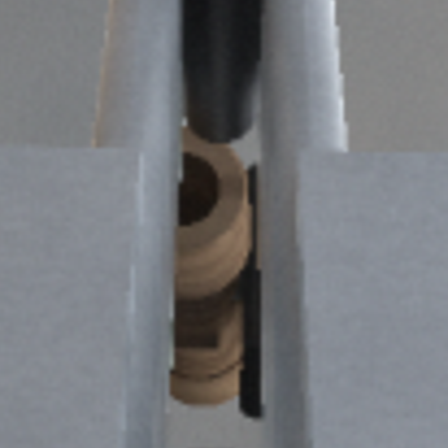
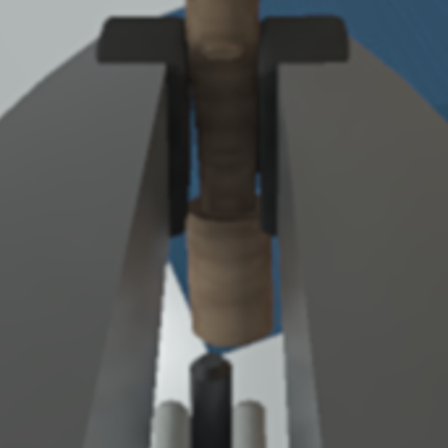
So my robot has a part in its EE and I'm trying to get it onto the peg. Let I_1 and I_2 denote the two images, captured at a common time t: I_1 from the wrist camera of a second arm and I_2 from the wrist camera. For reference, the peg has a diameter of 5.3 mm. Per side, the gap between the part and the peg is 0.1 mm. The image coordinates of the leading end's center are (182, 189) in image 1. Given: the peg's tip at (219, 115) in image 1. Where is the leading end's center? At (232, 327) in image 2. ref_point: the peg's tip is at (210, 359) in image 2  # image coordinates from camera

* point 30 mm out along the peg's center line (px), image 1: (217, 260)
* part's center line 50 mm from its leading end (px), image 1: (200, 330)
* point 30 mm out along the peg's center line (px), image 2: (207, 129)
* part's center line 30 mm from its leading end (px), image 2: (224, 76)
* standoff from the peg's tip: 6.5 mm
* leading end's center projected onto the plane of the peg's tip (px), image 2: (232, 375)
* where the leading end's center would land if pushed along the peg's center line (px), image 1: (181, 155)
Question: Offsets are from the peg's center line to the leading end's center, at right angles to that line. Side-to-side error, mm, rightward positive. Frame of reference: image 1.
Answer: -2.7 mm
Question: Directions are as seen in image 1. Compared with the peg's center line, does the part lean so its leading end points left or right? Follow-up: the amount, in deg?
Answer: left, 1°
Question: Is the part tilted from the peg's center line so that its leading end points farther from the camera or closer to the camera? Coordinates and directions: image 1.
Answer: closer
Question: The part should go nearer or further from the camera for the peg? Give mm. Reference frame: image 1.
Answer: Further, 3.1 mm.
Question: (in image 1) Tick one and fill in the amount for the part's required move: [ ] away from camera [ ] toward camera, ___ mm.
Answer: Away from camera, 3.1 mm
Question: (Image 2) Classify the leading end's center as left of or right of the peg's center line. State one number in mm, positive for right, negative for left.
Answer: 2.6
